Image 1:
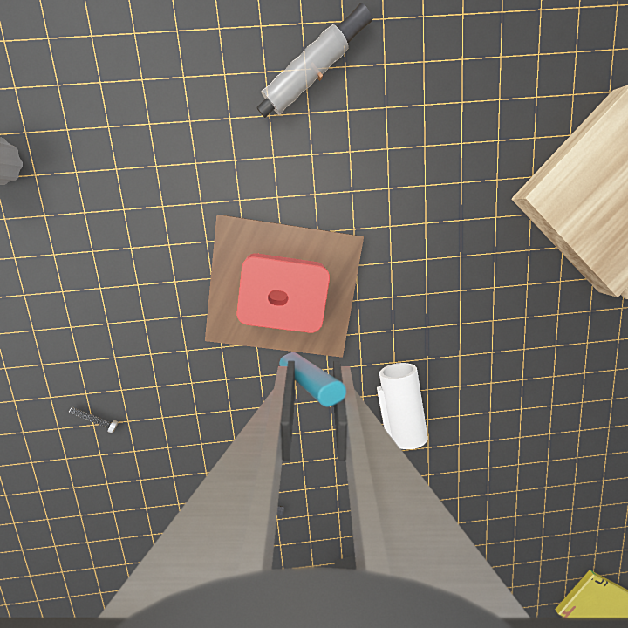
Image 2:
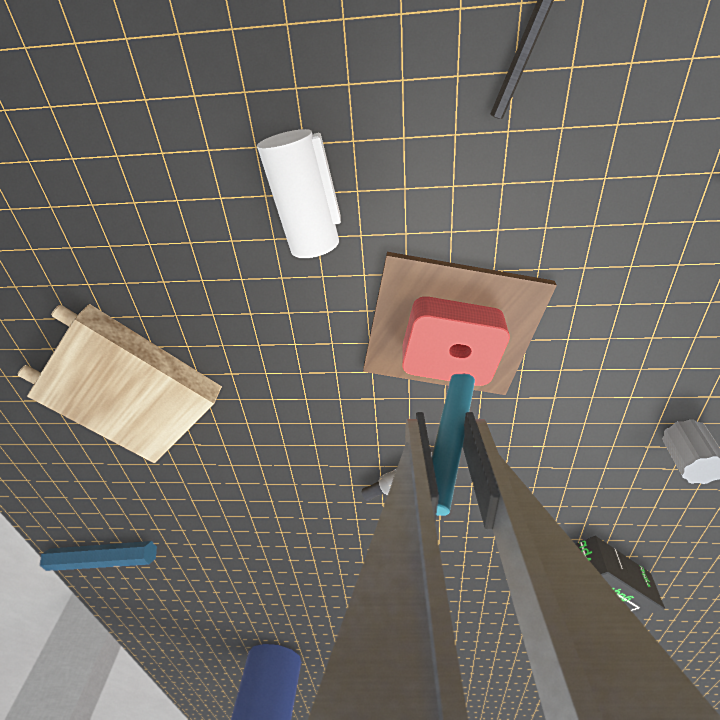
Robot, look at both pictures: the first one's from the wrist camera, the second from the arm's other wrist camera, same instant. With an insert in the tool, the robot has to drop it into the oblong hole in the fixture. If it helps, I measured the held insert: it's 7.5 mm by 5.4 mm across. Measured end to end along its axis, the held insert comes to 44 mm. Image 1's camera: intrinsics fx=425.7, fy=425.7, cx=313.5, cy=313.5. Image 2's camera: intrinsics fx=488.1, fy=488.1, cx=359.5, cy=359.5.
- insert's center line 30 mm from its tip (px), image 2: (444, 462)
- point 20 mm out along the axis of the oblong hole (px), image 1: (277, 309)

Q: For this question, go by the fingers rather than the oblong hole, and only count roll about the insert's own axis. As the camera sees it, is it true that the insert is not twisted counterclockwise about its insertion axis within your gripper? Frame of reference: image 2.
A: No

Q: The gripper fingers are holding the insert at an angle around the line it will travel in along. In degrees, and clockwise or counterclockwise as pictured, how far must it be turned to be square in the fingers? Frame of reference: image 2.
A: 22 degrees, clockwise

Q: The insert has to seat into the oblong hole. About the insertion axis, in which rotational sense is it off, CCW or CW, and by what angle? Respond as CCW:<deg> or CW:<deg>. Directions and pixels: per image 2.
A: CCW:29

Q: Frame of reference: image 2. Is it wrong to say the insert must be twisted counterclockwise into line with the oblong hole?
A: Yes

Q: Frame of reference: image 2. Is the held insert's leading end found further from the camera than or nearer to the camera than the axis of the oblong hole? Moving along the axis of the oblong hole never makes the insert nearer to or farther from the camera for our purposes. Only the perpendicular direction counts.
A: nearer
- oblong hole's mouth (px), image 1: (278, 298)
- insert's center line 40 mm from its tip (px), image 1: (327, 390)

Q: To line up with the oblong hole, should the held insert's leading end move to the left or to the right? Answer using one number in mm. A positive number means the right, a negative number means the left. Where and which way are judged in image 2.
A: 0.4
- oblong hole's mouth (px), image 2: (460, 351)

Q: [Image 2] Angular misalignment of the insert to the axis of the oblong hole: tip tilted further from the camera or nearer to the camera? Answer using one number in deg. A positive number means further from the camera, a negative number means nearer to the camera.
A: -6

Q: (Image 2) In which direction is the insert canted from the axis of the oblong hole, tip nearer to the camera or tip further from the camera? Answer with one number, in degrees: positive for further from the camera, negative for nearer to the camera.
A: -6
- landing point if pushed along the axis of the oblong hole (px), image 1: (288, 333)
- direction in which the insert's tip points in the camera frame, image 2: [0.29, -0.71, 0.64]
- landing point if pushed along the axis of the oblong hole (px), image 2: (454, 317)

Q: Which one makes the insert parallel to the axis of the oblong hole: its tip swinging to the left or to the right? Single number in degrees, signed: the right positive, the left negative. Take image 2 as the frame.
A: -15

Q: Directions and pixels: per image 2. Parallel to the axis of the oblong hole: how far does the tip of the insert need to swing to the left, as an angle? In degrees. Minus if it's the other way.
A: 15
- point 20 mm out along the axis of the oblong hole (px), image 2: (465, 387)
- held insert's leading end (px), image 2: (462, 378)
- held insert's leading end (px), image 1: (289, 361)

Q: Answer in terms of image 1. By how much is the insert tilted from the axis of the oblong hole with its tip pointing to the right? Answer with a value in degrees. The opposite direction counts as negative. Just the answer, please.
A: -13

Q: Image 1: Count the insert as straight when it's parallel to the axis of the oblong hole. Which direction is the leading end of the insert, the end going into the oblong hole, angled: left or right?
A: left
